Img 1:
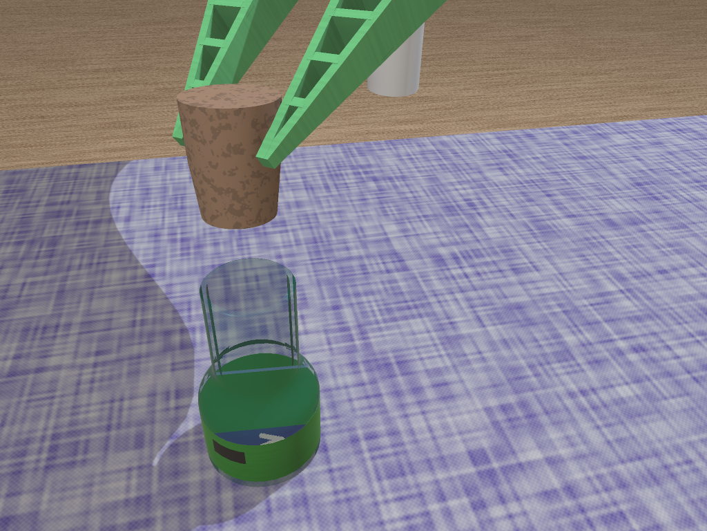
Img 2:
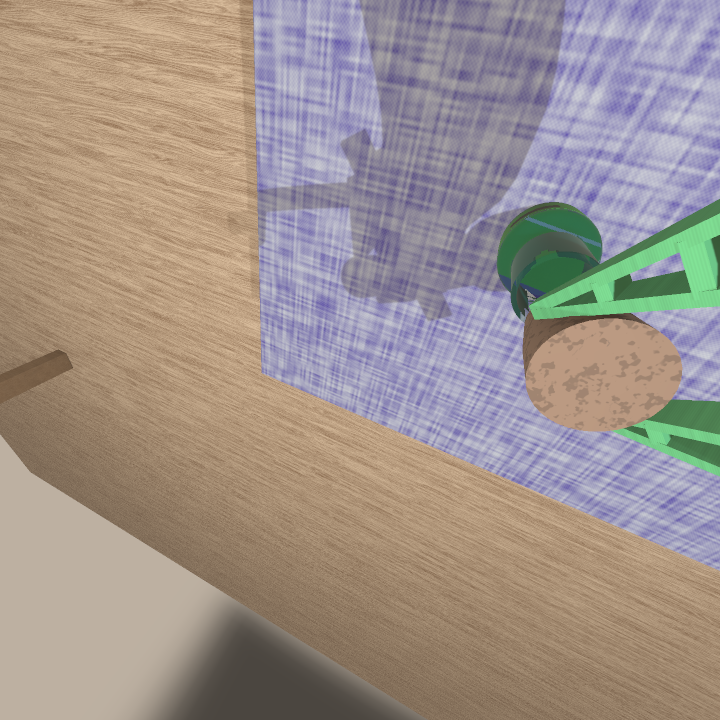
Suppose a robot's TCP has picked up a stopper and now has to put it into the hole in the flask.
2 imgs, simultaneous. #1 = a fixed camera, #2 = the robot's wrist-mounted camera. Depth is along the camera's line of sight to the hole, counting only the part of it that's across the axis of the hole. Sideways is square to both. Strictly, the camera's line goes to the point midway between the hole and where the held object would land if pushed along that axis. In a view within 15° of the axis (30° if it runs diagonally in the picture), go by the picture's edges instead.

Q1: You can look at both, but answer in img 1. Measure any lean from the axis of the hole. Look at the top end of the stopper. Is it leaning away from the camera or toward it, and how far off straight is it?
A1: Away from the camera, 6 degrees
